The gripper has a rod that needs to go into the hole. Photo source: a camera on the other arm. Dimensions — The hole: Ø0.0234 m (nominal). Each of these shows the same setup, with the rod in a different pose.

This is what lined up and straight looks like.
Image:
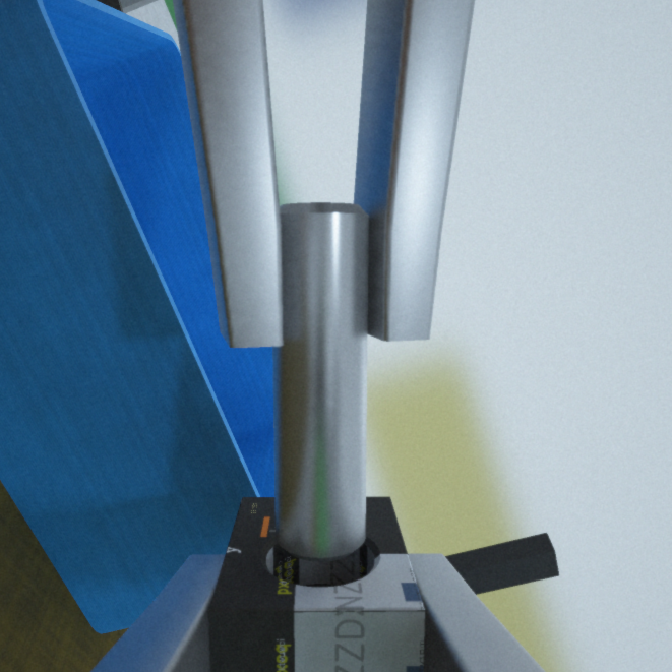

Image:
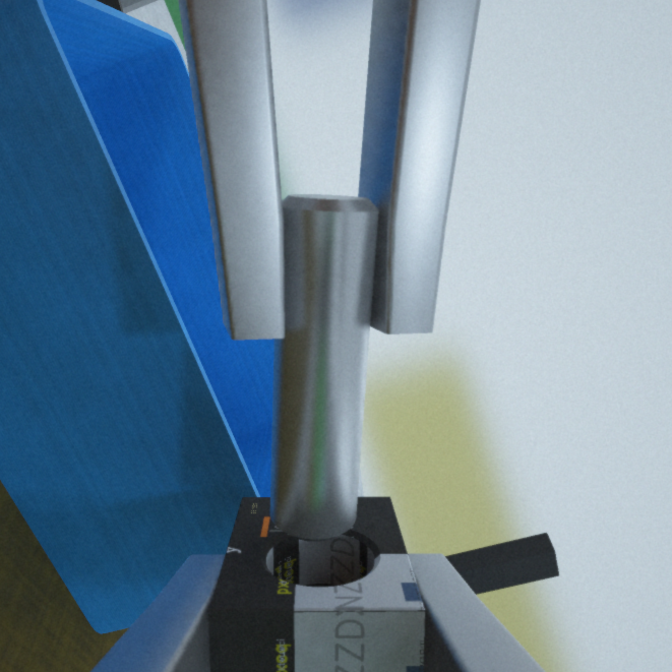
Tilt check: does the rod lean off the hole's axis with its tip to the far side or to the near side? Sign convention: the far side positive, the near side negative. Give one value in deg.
8

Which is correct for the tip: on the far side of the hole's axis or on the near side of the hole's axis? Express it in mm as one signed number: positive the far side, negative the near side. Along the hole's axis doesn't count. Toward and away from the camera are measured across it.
6

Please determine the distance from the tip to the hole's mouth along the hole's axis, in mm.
4 mm

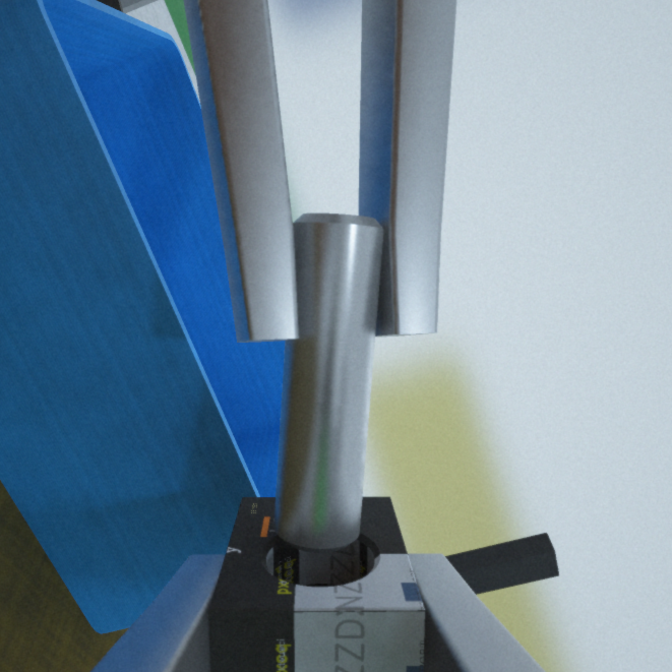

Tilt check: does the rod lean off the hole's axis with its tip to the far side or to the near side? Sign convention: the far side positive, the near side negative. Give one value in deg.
-1

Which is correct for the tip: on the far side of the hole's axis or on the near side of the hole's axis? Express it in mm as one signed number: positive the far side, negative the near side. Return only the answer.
6

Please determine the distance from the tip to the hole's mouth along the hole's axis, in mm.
1 mm

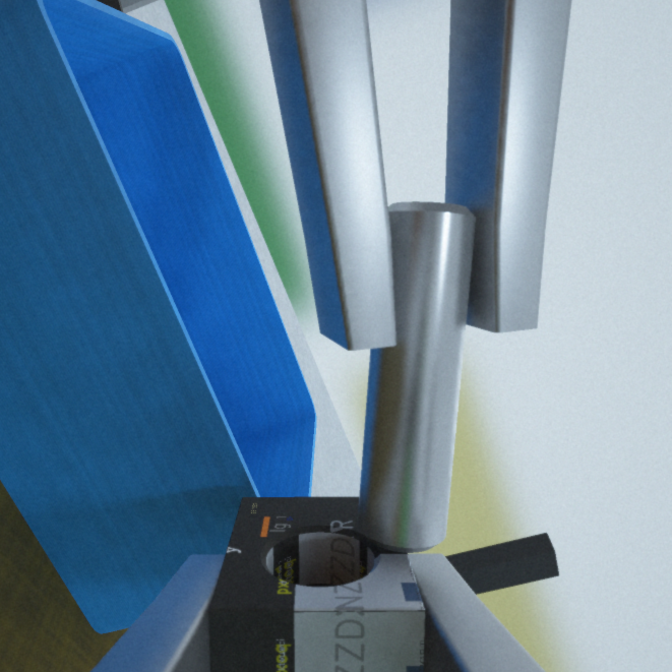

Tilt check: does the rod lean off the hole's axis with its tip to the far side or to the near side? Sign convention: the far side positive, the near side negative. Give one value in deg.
-2

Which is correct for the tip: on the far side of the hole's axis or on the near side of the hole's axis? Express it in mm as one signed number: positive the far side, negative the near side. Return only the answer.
4

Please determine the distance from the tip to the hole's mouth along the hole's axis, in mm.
3 mm

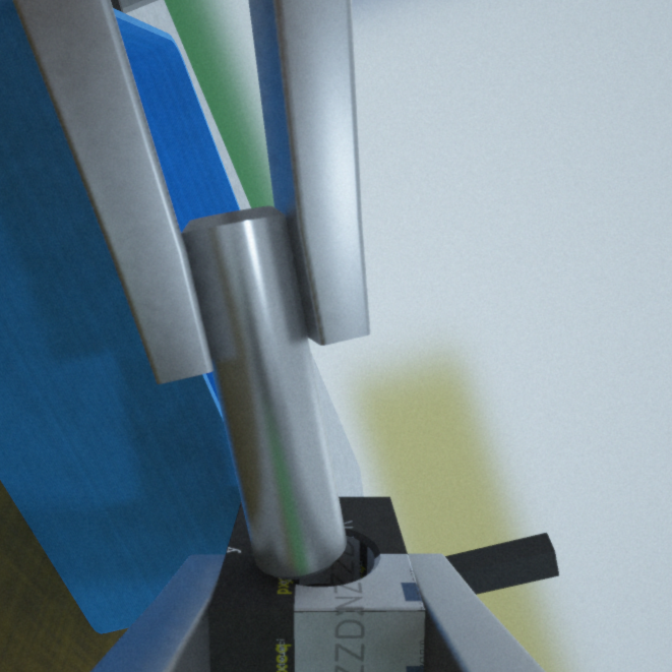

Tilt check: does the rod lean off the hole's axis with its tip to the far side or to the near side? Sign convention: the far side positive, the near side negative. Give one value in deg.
3

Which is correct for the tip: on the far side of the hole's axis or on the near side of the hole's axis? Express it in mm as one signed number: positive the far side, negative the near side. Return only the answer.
-4

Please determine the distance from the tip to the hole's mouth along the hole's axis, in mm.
2 mm

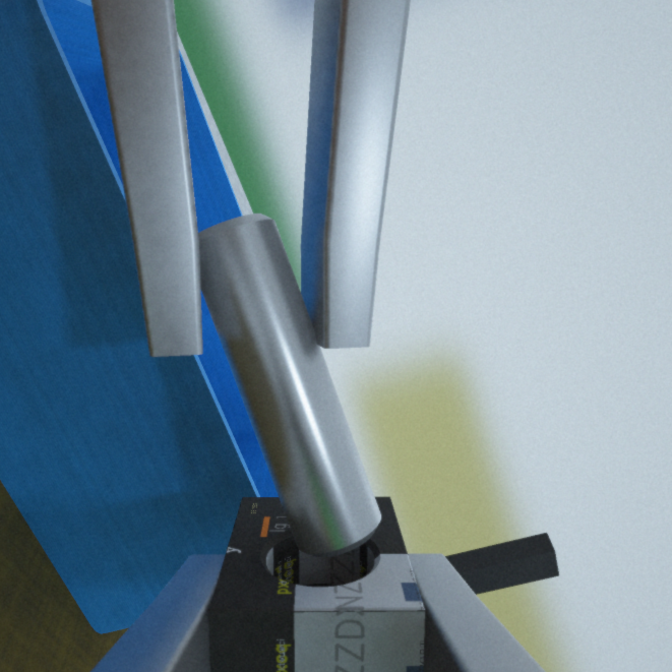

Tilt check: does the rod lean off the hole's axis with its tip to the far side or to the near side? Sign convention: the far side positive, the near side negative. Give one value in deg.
-4

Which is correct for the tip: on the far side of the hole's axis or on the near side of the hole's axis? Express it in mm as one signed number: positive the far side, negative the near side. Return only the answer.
1

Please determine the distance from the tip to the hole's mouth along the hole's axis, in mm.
3 mm

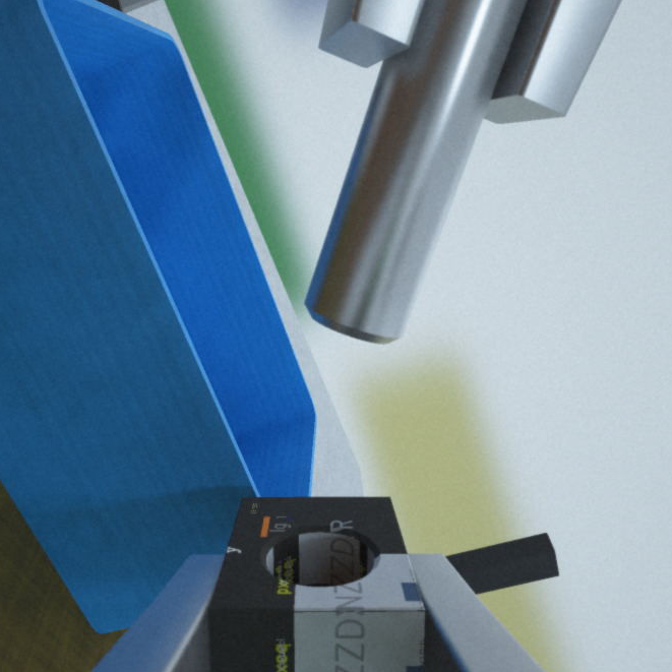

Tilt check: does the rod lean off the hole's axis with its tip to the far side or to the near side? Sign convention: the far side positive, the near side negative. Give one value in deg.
4

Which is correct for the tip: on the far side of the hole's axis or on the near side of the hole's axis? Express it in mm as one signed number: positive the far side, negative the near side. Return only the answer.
-9

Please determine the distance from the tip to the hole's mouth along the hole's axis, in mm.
50 mm

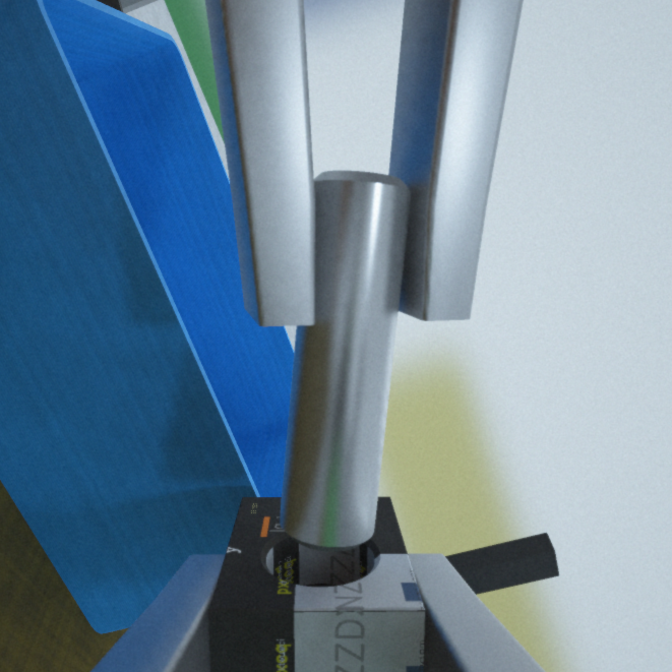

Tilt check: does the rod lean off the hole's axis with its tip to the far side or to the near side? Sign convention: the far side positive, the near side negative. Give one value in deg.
-1

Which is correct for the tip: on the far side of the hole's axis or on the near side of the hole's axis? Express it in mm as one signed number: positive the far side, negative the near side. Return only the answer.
-5

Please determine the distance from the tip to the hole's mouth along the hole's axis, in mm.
7 mm
